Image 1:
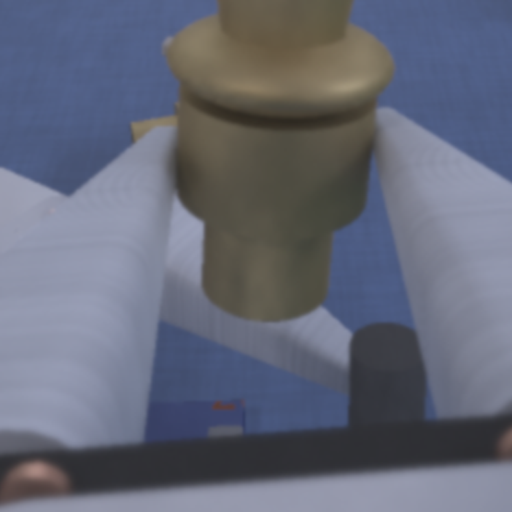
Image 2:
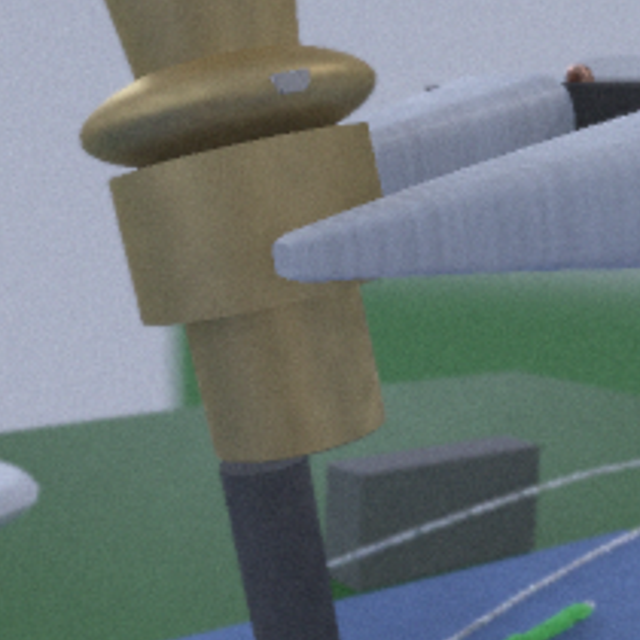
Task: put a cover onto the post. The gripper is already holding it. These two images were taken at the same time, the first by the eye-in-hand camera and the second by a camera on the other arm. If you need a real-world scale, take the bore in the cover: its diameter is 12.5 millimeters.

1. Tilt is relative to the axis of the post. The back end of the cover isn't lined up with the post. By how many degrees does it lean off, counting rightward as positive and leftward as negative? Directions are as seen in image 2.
-2°
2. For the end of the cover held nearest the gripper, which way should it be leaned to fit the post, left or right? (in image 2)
right
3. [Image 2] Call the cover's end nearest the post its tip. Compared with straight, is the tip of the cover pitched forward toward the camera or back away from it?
The tip is pitched forward toward the camera.
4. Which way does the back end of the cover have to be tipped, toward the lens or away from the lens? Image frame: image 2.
Toward the lens
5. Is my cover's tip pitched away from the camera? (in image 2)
No.
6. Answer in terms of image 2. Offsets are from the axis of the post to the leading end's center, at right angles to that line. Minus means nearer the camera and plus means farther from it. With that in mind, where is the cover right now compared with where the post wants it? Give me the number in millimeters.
-18 mm
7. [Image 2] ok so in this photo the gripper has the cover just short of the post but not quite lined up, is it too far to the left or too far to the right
too far to the right
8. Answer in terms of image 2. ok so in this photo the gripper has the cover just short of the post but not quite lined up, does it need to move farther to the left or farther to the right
farther to the left
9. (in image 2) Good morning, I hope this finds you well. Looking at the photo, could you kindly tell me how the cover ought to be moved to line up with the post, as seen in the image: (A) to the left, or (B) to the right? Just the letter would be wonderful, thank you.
A
